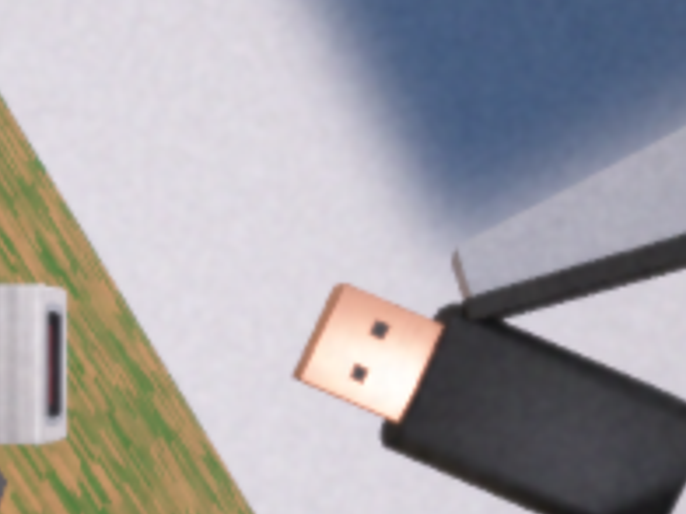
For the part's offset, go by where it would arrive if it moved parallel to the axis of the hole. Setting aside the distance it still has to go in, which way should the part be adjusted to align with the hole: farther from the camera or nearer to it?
Nearer
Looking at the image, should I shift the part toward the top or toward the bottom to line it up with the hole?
Shift it toward the bottom of the image.
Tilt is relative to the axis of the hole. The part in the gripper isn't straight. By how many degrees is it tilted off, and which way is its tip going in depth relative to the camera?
18°, tip toward the camera
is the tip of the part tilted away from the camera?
no
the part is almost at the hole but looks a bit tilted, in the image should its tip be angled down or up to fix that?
its tip should be angled down.
